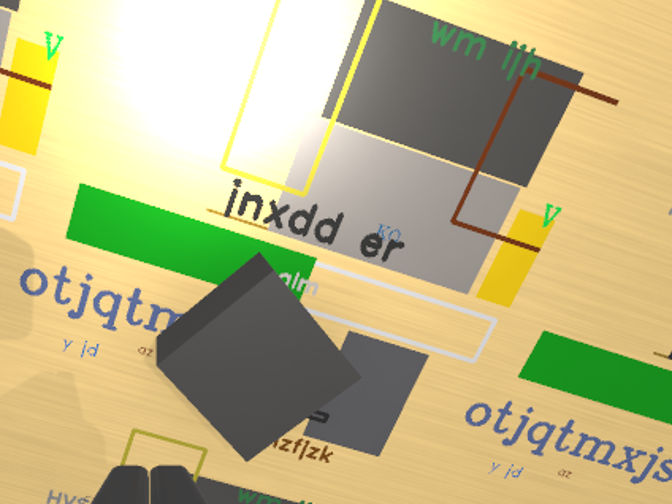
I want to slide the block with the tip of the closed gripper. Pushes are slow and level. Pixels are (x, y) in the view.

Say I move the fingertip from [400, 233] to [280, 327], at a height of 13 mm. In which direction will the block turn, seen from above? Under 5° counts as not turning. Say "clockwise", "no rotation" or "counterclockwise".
no rotation
